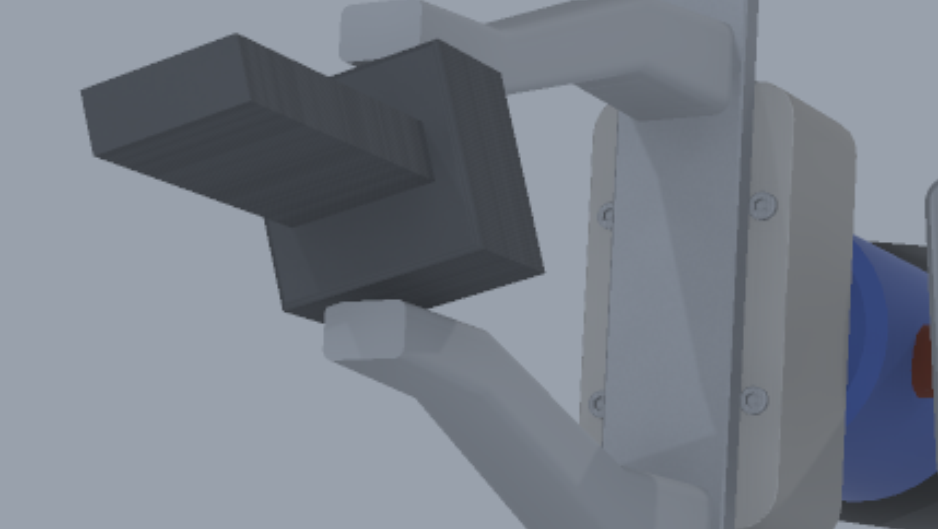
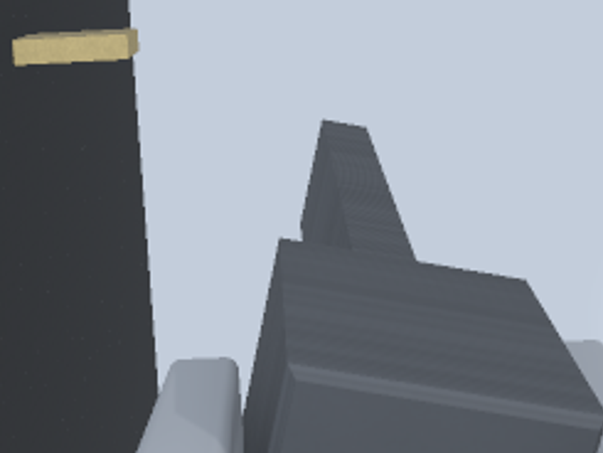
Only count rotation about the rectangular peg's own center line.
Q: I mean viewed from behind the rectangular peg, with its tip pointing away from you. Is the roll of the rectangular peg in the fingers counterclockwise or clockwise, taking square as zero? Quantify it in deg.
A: 15° clockwise
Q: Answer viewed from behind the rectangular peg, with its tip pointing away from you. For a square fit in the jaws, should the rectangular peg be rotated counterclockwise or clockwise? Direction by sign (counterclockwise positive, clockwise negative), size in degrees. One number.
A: 15
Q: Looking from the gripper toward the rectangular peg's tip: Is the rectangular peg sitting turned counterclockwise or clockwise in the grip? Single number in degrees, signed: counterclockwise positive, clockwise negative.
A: -15
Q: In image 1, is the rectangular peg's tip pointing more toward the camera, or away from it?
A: Toward
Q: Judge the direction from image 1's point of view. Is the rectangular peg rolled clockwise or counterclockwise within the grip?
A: Counterclockwise
